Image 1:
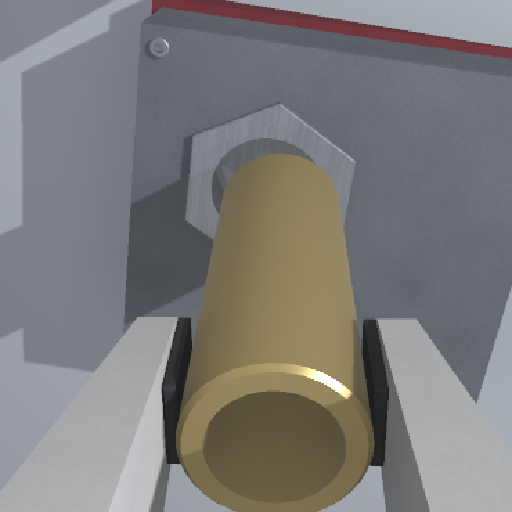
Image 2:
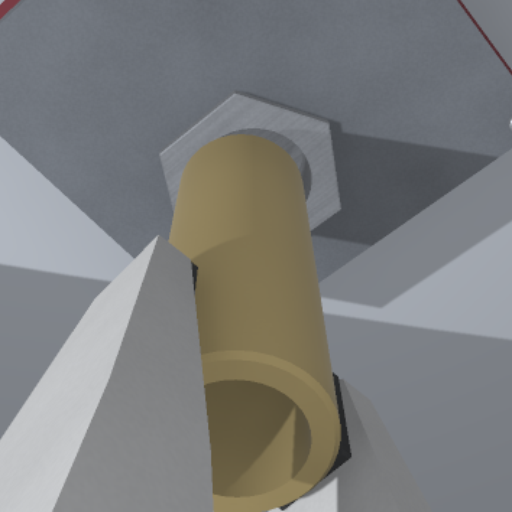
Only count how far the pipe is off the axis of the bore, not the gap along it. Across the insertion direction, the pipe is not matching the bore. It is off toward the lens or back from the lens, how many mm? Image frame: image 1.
Toward the lens, 1.0 mm.
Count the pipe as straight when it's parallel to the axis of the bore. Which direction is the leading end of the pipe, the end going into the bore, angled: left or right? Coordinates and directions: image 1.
left
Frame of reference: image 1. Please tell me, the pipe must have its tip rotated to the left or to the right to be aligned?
To the right.
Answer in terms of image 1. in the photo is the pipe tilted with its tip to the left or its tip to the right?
left
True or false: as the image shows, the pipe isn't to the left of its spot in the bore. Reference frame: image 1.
True
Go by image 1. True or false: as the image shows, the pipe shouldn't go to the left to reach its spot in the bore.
False
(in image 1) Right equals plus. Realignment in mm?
-4.3 mm
